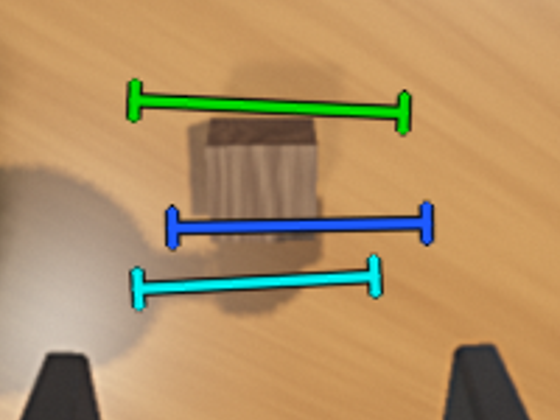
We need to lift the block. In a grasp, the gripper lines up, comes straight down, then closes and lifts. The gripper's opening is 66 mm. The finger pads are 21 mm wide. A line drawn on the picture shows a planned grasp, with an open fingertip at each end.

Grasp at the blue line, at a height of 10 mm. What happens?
It's held firmly, and lifts cleanly.
